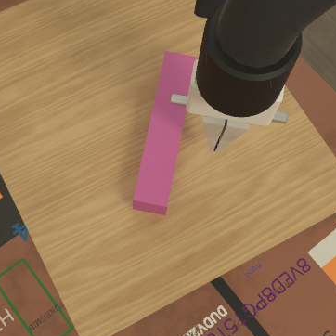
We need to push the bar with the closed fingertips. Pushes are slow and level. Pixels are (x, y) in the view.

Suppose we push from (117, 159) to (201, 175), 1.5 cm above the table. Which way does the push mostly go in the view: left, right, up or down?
right

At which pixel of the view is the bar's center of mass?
(165, 130)

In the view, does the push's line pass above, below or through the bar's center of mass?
Below it

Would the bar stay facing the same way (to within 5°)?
No.
